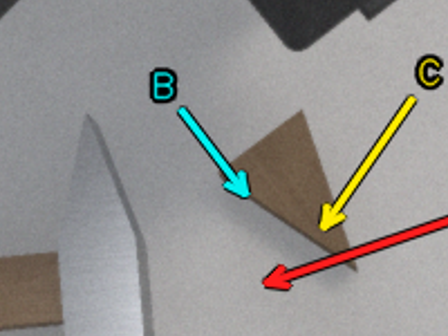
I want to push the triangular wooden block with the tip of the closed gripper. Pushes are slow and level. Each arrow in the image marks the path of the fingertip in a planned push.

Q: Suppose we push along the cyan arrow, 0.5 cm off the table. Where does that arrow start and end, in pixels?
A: From [182, 110] to [245, 193]

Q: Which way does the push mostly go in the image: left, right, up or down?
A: down

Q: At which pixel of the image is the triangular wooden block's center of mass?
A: [293, 186]

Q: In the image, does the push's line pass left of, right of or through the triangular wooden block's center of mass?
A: Left of it

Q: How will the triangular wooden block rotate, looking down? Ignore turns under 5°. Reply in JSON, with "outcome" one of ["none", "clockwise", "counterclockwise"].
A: {"outcome": "counterclockwise"}
